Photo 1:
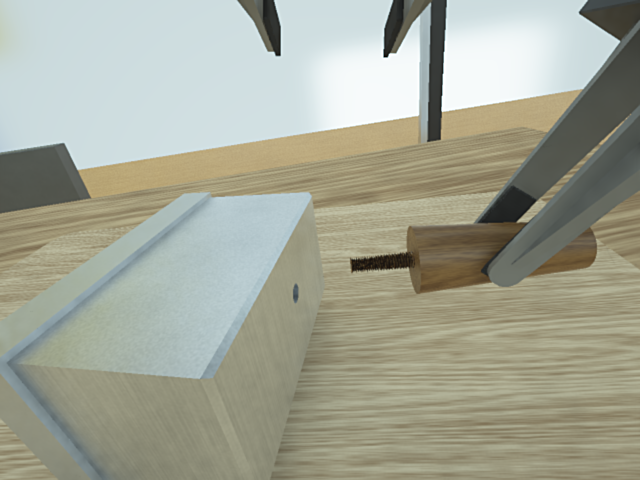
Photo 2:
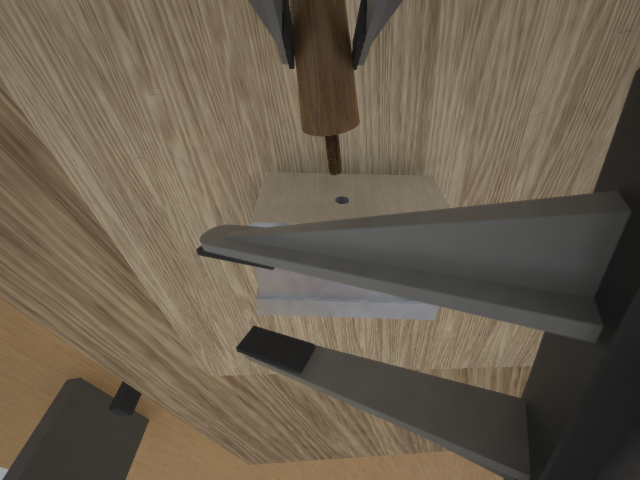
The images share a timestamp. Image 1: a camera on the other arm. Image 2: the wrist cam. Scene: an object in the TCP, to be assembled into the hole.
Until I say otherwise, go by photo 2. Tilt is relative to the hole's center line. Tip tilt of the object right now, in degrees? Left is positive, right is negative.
-8.6°

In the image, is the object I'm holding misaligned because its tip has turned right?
Yes

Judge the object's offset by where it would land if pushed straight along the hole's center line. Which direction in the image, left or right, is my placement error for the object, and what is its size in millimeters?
Left, 4 mm

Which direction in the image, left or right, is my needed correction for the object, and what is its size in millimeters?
Right, 4 mm

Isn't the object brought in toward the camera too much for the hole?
Yes

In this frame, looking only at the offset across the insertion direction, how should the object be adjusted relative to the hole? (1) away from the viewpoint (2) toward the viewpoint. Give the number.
1

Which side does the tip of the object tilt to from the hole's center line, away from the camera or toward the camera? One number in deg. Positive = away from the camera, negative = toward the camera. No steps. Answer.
1.0

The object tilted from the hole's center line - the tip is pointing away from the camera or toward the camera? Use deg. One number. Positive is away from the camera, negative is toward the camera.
1.0
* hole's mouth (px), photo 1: (295, 293)
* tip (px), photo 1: (350, 265)
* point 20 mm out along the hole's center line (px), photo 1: (349, 294)
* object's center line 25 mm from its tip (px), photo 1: (422, 258)
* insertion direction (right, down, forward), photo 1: [-0.97, 0.02, 0.22]
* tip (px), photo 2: (335, 172)
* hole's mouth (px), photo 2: (342, 200)
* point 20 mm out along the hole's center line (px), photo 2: (344, 164)
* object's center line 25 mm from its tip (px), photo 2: (329, 116)
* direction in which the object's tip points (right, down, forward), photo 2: [0.14, 0.76, 0.64]
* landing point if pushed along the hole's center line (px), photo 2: (333, 210)
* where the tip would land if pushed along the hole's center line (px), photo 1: (295, 265)

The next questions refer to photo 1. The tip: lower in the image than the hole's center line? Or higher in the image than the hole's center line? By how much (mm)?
10 mm higher
